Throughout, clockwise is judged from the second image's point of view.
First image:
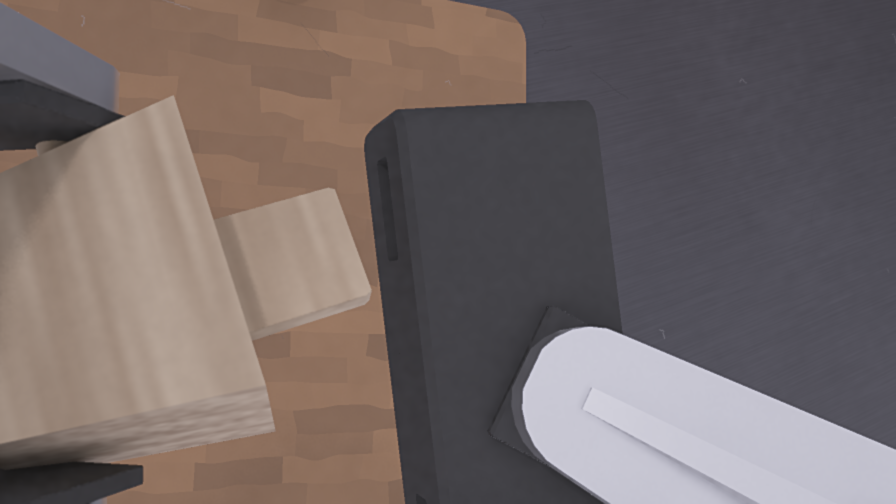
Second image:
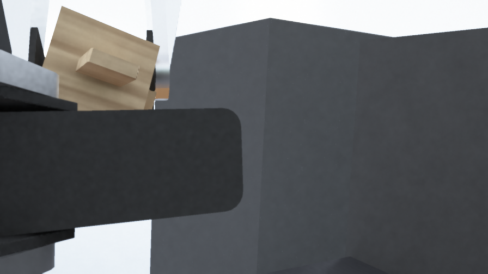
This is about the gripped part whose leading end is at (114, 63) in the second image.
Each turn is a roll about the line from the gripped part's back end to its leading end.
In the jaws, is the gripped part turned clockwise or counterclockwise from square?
clockwise

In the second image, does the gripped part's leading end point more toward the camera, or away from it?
toward
